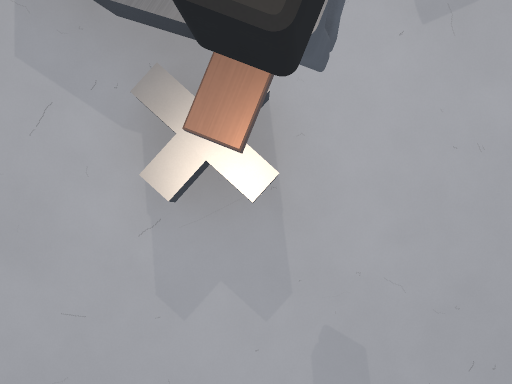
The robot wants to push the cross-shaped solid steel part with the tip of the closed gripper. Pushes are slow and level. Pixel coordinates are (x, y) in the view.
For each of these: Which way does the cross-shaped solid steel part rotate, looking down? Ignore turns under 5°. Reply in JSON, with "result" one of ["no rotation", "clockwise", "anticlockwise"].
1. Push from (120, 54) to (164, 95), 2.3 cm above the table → {"result": "no rotation"}
